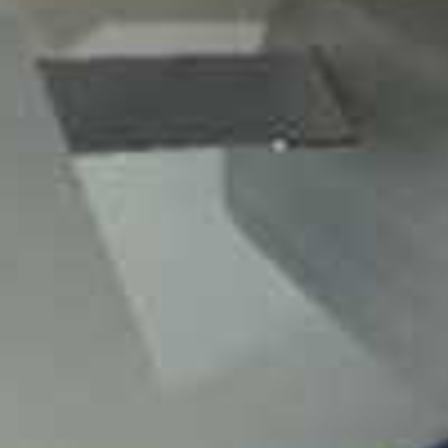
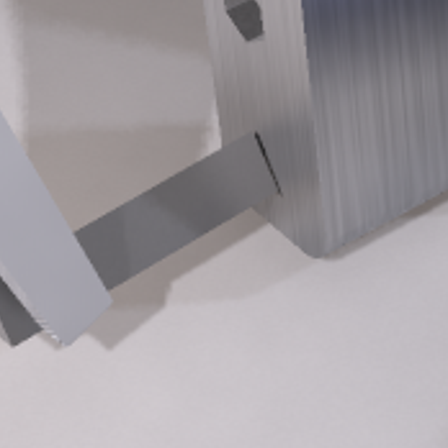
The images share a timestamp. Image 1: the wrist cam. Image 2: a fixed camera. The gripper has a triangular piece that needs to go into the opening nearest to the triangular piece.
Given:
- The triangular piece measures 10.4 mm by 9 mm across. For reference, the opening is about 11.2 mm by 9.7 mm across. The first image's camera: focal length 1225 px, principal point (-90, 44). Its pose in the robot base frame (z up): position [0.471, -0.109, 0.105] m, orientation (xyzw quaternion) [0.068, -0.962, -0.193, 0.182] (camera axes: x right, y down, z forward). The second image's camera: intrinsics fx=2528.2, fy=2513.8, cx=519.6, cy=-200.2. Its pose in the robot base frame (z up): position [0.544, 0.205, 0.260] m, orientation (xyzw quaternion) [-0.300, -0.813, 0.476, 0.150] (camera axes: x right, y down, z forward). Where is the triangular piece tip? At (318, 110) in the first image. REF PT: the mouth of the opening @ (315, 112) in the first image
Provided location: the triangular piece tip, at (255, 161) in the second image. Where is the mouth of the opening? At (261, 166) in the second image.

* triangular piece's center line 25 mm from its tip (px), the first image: (95, 121)
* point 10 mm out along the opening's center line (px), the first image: (233, 108)
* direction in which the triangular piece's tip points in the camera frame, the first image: [0.94, -0.02, 0.35]
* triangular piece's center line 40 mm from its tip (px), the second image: (42, 284)
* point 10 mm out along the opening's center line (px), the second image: (207, 193)
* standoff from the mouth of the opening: 0.6 mm
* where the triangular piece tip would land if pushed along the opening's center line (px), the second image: (258, 159)
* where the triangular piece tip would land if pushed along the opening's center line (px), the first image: (322, 111)
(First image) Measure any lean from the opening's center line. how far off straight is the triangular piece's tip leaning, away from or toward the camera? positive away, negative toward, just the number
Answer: -2°
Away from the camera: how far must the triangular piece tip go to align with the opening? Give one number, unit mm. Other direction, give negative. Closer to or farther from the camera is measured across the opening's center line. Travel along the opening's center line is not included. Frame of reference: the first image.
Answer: 1.1
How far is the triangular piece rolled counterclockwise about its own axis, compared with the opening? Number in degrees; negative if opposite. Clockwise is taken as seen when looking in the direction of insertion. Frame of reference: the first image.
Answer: 0
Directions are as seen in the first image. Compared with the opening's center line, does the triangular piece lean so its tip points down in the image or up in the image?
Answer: up
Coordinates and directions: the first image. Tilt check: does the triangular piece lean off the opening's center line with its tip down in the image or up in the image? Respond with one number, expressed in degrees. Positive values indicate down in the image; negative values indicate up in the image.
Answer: -5
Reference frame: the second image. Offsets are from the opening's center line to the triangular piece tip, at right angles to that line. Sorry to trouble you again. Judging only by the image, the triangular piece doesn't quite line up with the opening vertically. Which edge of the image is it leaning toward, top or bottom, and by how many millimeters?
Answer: Top, 1.1 mm
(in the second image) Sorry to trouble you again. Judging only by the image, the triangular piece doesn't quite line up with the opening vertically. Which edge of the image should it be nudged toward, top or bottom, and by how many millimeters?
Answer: Bottom, 1.1 mm
